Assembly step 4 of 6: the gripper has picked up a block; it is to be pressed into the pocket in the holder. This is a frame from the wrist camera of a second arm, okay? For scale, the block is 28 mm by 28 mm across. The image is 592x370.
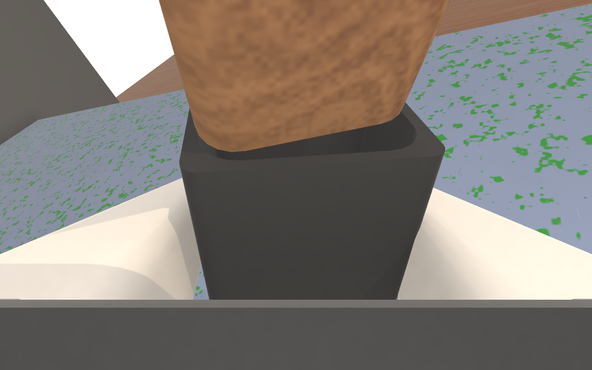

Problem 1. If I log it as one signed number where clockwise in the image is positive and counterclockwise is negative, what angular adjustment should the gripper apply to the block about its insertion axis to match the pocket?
9°
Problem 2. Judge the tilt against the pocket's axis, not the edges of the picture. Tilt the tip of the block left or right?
Right
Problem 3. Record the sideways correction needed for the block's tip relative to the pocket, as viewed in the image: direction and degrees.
Right, 2°
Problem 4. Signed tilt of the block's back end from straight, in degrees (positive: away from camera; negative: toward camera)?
-21°
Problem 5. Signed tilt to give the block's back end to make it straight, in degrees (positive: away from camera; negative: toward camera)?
+21°
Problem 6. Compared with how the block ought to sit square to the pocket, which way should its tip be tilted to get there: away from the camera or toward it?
Toward it
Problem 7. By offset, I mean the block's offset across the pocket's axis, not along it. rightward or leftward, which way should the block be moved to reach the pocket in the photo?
rightward
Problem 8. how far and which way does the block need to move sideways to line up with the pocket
2.2 mm right
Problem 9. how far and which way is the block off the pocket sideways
2.2 mm left
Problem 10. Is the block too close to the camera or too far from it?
Too far
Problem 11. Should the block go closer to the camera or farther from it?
Closer
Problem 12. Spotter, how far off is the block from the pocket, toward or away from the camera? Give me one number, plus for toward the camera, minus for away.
-1.0 mm
